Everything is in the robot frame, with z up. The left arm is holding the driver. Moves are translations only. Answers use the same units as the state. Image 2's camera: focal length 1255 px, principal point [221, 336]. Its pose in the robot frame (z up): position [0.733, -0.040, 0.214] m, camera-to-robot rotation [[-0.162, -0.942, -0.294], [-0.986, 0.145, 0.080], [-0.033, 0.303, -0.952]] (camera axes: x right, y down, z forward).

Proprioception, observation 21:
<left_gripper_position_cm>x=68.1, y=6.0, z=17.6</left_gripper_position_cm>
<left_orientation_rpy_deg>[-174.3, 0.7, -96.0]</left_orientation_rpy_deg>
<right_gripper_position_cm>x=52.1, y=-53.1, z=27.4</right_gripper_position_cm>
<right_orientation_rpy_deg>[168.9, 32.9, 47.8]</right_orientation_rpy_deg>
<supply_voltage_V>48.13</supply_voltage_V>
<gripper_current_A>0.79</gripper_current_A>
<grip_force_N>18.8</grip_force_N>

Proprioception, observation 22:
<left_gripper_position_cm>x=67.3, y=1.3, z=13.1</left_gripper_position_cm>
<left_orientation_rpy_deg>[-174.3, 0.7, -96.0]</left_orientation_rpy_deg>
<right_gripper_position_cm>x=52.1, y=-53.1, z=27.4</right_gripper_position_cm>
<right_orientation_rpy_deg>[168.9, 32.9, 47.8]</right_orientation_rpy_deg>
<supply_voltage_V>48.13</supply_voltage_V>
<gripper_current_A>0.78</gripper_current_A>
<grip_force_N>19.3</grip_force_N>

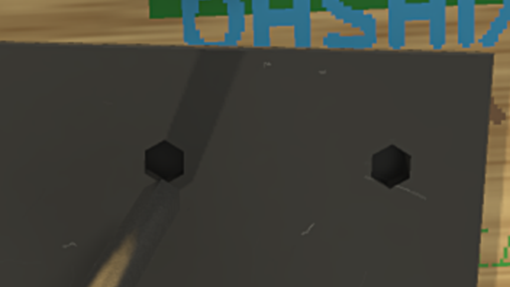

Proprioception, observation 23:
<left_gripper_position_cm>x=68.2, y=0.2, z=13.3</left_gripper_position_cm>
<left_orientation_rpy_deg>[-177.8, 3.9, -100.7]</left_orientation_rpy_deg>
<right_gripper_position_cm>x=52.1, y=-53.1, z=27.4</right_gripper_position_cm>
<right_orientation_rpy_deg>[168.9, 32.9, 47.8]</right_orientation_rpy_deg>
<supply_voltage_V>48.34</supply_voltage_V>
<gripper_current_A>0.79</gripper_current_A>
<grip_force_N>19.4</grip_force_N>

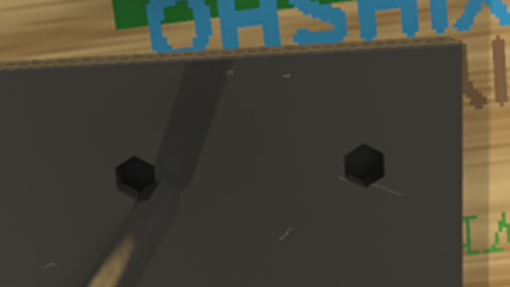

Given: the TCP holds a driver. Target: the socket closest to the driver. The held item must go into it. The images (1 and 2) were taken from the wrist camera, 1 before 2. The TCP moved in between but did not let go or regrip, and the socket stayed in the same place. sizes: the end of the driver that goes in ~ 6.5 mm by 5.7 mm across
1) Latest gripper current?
0.79 A
